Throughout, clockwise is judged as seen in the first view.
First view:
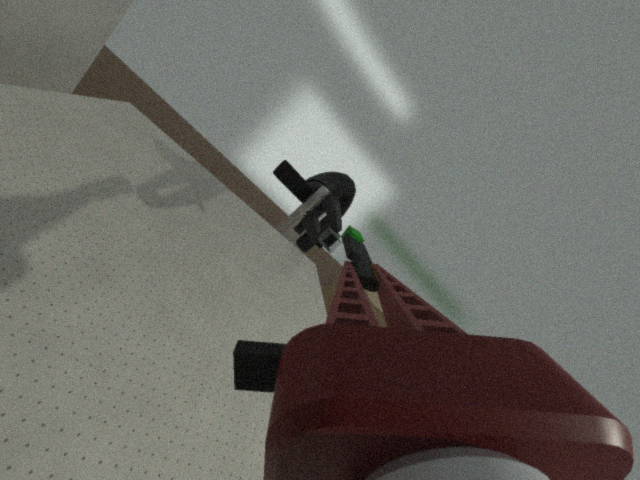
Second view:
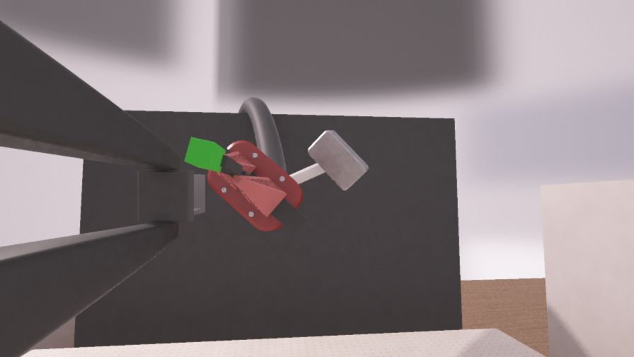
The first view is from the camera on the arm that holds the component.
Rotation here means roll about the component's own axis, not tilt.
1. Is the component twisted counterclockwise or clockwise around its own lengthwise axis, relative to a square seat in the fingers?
clockwise

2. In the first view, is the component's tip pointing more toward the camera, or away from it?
away
